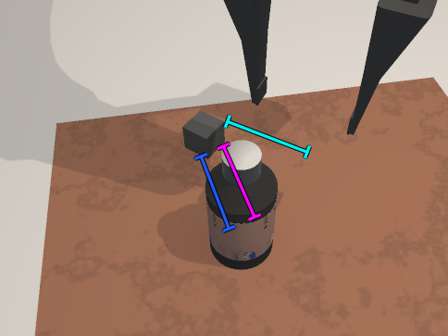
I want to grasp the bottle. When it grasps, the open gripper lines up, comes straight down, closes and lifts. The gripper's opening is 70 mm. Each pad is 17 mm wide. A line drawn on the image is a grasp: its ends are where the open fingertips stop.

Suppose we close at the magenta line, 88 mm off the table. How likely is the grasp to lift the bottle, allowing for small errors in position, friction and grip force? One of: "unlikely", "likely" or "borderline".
likely
